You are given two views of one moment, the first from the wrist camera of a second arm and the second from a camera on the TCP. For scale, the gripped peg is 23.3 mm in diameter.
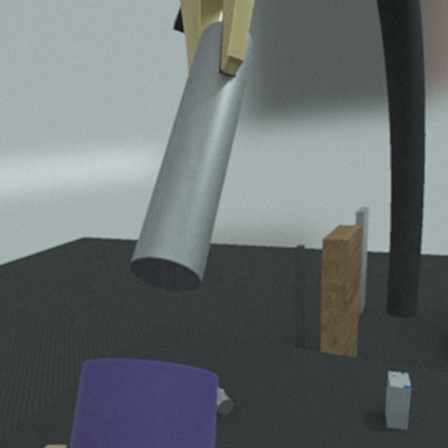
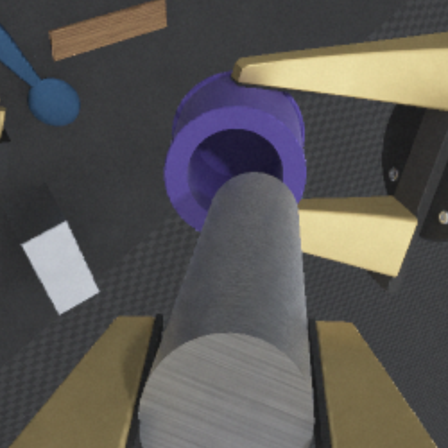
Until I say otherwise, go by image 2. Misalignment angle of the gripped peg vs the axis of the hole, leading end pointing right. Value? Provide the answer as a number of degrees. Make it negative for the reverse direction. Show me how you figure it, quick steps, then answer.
Leading end at [254, 216]
50 mm back along its center line: [245, 280]
If it were straight, that would be at [252, 318]
The difference has a component of 9.0 px left
At about 5.0 px/mm, that's 9.0 / 5.0 = 1.8 mm
Its back end leans asin(1.8 / 50) = 2° that way, so its leading end points right
So: 2

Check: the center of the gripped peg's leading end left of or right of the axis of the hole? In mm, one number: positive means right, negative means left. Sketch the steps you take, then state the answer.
Leading end at [254, 216], hole at [235, 174]
Gap along the axis ≈ 29.9 mm
Pushed straight in, it lands at [254, 175]
Its miss has a component of 19.3 px right
Scale that way ≈ 3.4 px/mm
Offset = 19.3 / 3.4 = 5.7 mm
So: 5.7

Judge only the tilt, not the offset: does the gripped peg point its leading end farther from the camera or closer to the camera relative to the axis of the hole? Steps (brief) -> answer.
If it were straight, the gripped peg would be seen about 24° from end-on
It's seen about 14° from end-on
Its back end leans 24 - 14 = 10° closer to the camera, so its leading end points farther from the camera
So: Farther
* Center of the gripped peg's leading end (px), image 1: [165, 275]
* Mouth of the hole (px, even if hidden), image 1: [150, 371]
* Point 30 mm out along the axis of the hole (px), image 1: [160, 280]
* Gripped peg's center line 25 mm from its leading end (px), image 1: [182, 210]
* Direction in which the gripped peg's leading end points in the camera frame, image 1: [-0.22, 0.89, -0.39]
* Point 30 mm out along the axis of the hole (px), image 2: [232, 216]
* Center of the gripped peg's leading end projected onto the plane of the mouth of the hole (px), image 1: [155, 369]

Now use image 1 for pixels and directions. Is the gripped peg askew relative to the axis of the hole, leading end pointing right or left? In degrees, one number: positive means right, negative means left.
-8

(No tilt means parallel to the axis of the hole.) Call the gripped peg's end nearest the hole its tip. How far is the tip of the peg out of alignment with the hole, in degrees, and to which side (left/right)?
8 degrees, left

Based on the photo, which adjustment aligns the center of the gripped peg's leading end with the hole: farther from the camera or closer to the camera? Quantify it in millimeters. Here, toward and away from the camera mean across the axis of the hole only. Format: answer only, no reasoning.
5.5 mm farther

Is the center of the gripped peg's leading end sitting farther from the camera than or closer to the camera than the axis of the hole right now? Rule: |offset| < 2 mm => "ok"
Closer
